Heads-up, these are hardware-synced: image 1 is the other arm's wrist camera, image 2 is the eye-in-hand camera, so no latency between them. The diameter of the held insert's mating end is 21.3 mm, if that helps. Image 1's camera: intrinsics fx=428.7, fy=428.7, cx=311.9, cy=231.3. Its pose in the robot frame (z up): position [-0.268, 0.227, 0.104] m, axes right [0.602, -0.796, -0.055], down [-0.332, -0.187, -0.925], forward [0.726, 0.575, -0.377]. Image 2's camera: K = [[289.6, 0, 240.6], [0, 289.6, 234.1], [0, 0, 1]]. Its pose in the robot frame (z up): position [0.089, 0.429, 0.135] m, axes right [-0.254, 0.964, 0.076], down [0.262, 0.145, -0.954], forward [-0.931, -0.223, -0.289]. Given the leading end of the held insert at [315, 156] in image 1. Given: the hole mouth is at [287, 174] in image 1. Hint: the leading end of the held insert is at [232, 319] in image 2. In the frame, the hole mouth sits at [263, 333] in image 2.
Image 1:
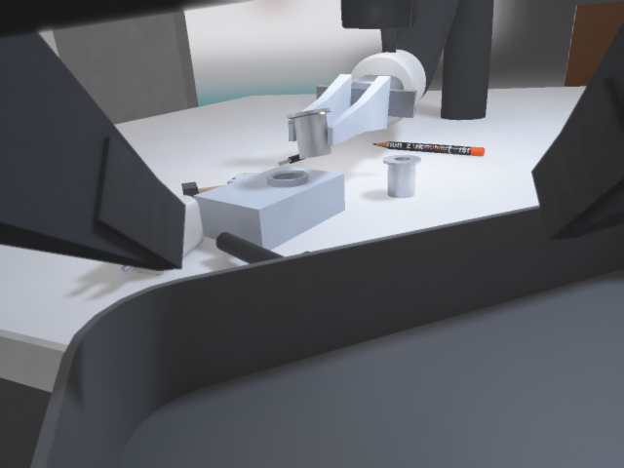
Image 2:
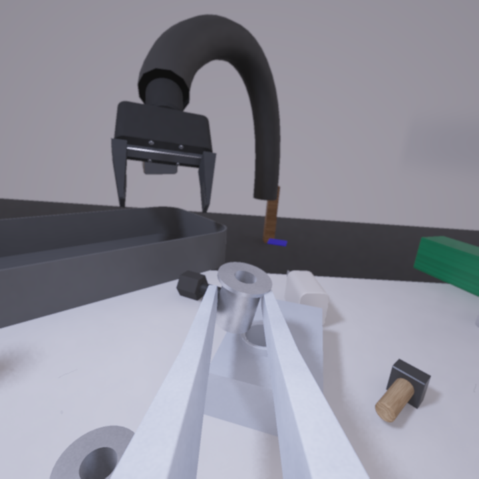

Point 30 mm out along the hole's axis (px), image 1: [283, 129]
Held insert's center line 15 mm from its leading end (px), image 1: [312, 132]
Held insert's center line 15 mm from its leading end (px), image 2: [239, 297]
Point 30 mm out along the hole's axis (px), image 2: [269, 286]
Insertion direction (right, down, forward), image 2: [-0.08, 0.95, 0.29]
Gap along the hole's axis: 11.8 mm
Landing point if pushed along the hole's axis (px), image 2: [231, 337]
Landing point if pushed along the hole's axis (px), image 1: [316, 173]

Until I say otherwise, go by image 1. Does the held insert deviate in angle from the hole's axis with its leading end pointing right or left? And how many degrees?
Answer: 5.9 degrees right

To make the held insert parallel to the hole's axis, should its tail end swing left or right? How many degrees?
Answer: 5.9 degrees right

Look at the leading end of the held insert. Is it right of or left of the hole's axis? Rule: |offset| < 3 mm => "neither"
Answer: Right

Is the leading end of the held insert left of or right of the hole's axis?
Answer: Right

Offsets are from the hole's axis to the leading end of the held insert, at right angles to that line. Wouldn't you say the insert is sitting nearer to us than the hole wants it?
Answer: Yes

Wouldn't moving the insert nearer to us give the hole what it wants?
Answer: No

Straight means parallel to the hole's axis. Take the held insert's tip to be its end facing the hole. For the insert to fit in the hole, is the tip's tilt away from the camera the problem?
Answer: No

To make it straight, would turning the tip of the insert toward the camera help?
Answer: No
